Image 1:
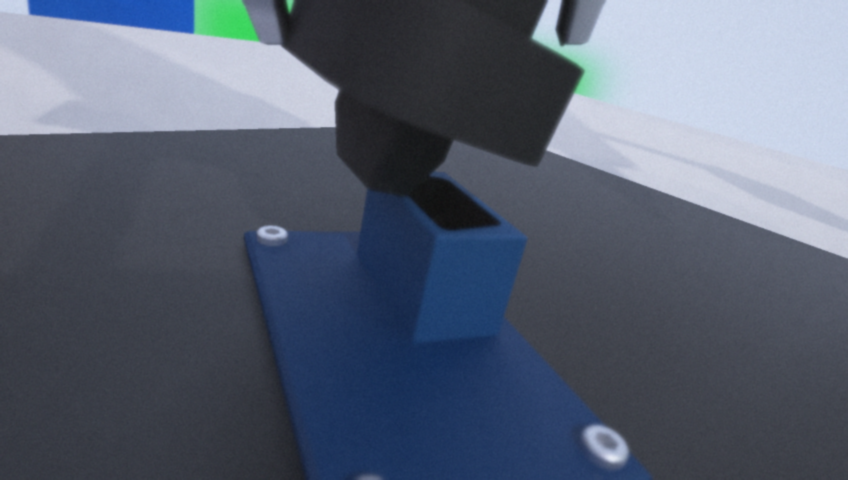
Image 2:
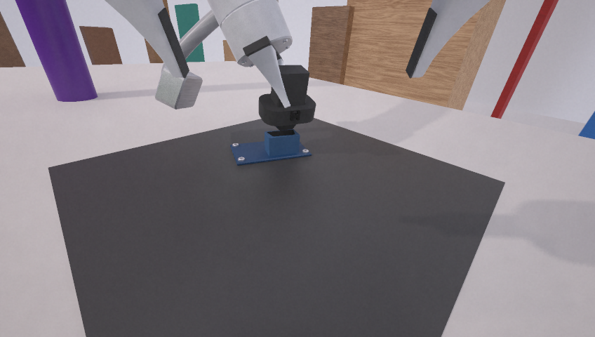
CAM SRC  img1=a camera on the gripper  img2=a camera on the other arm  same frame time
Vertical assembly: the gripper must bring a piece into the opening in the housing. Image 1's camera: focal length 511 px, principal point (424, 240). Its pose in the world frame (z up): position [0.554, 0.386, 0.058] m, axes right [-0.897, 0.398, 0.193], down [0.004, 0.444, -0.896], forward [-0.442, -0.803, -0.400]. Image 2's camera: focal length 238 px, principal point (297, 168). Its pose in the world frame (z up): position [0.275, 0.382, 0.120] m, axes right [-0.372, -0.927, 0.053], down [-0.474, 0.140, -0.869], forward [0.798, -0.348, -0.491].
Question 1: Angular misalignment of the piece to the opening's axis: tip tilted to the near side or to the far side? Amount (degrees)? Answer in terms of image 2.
12° to the far side
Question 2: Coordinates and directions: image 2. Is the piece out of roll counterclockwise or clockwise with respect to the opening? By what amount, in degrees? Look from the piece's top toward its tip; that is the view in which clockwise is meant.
3° counterclockwise
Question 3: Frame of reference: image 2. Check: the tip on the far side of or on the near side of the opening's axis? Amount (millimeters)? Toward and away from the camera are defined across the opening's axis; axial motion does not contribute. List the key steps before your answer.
Image 2: tip at (285, 127), opening at (282, 133)
Image 1: tip at (371, 175), opening at (441, 198)
Let g be the gap along the axis, d the offset away from image 2's camera, and s the offset to the right in image 2
s ≈ 3.2 mm
In image 2 it looks 6.4 mm out along the axis: 0.93 g + 0.36 d = 6.4
In image 1 it looks -14.6 mm across the axis (right is positive): -0.98 d - 0.18 s = -14.6
Solving: g = 1.3 mm, d = 14.3 mm
So: 14.3 mm to the far side
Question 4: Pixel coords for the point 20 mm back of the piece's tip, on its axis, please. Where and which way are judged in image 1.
(409, 78)
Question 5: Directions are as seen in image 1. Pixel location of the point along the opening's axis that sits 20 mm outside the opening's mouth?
(464, 97)
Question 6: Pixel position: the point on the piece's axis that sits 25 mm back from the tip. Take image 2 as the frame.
(287, 107)
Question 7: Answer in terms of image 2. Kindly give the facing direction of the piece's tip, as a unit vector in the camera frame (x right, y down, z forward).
[-0.12, 0.75, 0.65]
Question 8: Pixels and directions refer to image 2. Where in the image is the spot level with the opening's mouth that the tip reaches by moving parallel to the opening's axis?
(285, 128)
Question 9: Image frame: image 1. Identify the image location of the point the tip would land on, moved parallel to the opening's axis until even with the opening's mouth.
(370, 181)
